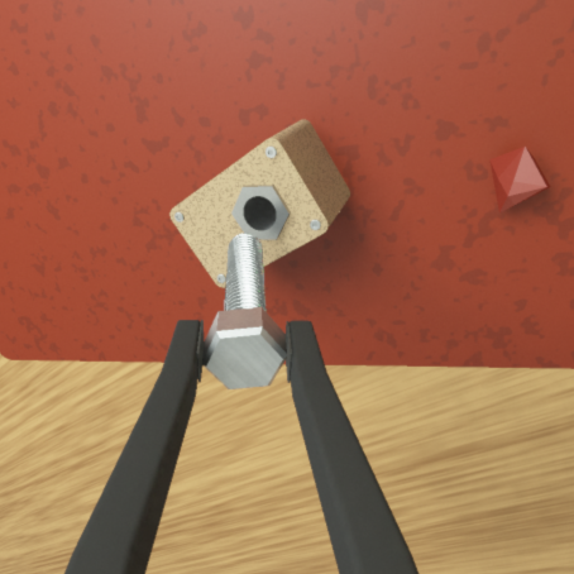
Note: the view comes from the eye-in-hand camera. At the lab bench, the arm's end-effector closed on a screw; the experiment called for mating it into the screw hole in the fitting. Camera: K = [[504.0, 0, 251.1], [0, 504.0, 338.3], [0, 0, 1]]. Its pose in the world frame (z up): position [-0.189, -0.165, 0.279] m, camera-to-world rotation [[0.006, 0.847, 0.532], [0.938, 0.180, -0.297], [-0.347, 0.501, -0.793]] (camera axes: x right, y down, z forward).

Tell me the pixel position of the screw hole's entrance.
[259, 213]
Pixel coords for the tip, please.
[245, 248]
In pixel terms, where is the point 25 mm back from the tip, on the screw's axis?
[245, 275]
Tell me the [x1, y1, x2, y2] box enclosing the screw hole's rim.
[243, 196, 276, 230]
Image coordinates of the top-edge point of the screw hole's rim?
[259, 196]
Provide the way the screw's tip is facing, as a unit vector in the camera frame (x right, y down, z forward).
[-0.01, -0.60, 0.80]
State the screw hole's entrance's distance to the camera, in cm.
24.8 cm
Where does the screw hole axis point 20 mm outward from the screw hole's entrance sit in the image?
[244, 227]
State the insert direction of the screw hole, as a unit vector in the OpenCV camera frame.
[0.35, -0.50, 0.79]
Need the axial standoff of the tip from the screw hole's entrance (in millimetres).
20.6
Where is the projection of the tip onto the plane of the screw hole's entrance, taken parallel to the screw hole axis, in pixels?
[260, 233]
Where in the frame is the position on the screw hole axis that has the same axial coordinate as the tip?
[244, 227]
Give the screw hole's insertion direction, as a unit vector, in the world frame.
[0.00, 0.00, -1.00]
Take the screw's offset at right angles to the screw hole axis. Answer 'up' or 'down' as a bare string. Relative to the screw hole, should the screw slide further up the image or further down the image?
up
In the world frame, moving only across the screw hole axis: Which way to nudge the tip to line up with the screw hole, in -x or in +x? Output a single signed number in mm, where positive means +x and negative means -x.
-9.6
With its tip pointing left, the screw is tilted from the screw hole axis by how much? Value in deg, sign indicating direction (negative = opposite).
+21
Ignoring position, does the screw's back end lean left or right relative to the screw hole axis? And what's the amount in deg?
21° right
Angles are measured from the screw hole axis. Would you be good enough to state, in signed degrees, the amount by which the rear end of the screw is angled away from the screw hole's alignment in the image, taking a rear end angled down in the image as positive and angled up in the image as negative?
+5°
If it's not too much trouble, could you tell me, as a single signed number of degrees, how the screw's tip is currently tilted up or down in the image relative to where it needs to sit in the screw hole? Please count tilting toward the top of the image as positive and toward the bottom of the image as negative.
+5°
